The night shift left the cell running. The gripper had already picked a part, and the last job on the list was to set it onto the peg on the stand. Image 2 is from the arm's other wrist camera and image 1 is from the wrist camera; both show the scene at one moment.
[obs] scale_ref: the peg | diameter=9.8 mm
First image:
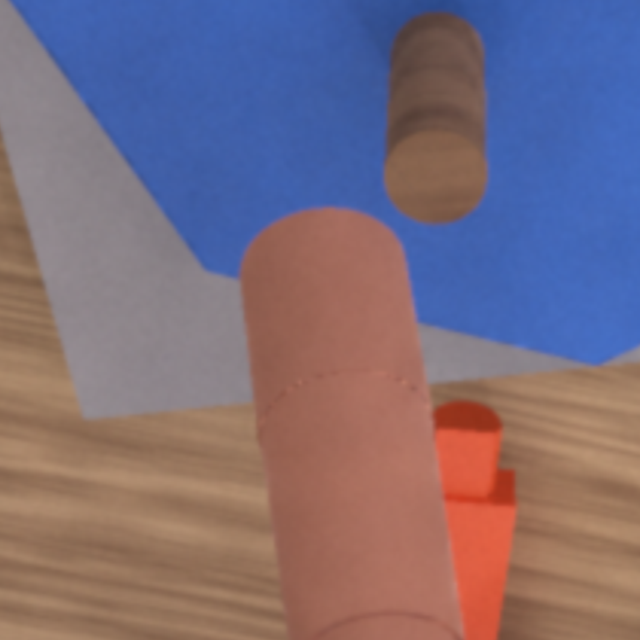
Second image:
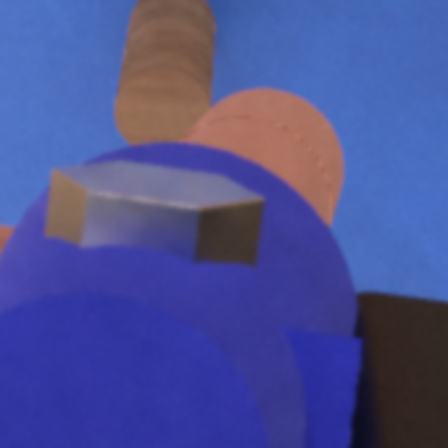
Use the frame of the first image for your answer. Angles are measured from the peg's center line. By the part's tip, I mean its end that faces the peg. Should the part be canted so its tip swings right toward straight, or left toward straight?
Right
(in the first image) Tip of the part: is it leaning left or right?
Left.
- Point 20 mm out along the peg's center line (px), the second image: (152, 196)
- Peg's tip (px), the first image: (435, 177)
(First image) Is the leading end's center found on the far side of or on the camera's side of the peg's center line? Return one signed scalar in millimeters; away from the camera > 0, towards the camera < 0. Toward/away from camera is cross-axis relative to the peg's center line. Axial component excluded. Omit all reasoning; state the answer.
+2.5
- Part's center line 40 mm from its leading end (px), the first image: (373, 620)
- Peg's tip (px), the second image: (162, 112)
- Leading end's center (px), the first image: (322, 270)
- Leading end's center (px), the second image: (264, 167)
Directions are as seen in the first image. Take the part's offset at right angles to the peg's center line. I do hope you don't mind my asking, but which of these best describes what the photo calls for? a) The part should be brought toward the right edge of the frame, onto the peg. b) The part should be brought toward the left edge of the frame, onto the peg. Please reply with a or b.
a
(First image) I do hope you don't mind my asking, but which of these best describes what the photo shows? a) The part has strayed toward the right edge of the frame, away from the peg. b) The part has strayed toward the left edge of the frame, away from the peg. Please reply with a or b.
b
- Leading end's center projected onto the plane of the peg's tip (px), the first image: (329, 195)
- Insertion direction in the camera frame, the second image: [-0.03, -0.43, 0.90]
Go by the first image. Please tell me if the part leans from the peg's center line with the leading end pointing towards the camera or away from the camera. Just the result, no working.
Towards
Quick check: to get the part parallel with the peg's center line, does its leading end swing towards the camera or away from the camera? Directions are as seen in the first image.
Away
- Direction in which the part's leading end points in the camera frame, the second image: [0.06, -0.18, 0.98]
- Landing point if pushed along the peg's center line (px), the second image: (263, 111)
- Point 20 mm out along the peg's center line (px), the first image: (433, 287)
